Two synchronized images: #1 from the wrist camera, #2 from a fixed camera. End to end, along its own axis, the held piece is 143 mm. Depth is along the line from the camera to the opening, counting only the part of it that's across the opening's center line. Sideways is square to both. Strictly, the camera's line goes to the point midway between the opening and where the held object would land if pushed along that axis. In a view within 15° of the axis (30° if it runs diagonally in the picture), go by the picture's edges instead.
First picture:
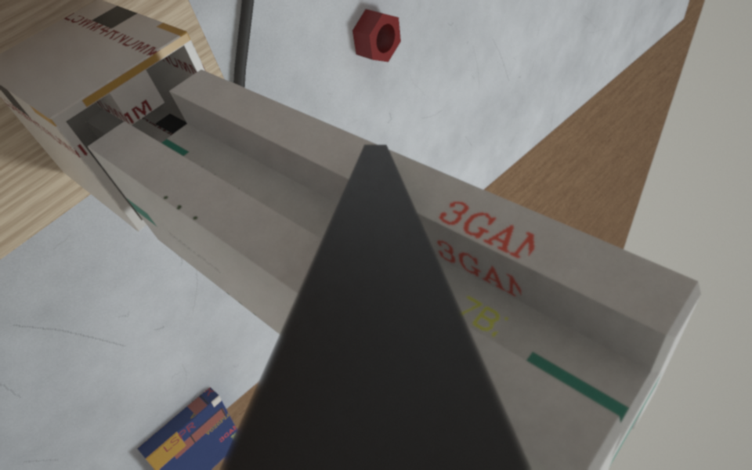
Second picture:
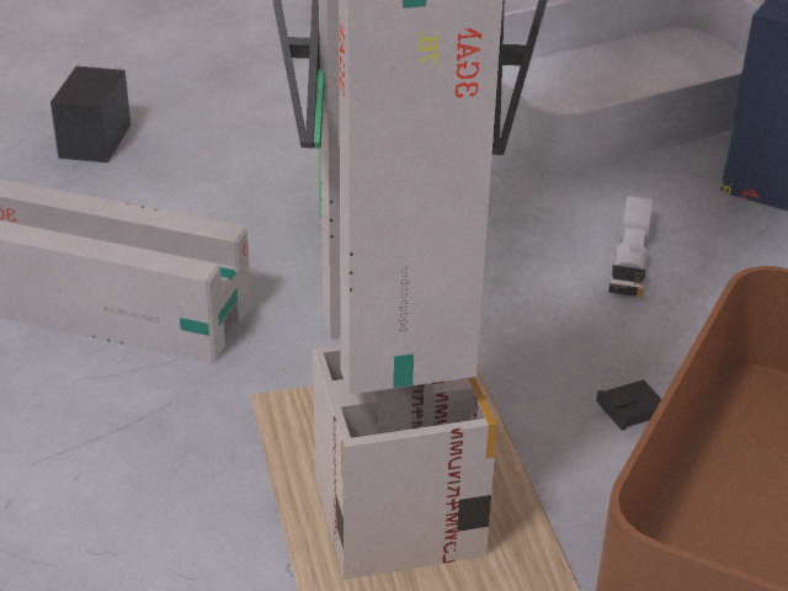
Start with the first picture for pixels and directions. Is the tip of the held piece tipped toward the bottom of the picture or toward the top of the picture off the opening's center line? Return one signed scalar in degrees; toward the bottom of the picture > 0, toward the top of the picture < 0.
0
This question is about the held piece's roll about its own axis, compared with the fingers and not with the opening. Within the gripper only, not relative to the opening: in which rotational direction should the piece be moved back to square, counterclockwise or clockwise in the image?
Clockwise
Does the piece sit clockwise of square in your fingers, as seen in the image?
No
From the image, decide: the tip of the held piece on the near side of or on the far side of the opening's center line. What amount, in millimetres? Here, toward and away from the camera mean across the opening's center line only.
0.4 mm to the near side
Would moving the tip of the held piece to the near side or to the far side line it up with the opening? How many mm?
0.4 mm to the far side
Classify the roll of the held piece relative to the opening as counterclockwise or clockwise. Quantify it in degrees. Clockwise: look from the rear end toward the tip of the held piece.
0 deg
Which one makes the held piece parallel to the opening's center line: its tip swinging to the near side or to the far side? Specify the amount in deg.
0 deg
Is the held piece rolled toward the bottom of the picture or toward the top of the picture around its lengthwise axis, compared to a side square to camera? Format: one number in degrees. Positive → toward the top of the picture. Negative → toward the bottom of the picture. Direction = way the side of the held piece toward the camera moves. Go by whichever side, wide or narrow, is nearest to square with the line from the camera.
+24
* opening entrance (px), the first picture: [161, 136]
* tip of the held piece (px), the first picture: [176, 156]
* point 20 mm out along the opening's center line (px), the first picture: [196, 156]
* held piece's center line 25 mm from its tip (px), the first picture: [223, 185]
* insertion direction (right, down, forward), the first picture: [-0.74, -0.40, 0.53]
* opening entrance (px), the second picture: [401, 384]
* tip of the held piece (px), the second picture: [397, 348]
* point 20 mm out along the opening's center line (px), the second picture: [403, 334]
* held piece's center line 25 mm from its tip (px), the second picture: [399, 283]
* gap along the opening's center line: 12.4 mm
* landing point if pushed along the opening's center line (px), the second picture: [396, 379]
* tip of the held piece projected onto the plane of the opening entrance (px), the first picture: [155, 144]
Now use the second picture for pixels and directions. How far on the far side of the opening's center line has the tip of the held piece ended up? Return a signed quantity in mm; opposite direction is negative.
+2.7
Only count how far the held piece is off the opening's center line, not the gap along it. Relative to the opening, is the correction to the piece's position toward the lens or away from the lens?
Toward the lens
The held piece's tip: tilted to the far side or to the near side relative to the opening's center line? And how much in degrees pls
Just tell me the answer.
0 deg
